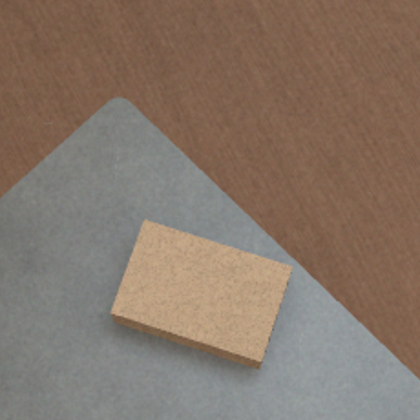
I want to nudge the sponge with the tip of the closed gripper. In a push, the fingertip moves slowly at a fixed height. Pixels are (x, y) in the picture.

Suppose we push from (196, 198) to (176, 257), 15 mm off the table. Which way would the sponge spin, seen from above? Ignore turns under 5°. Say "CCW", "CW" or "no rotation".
CCW
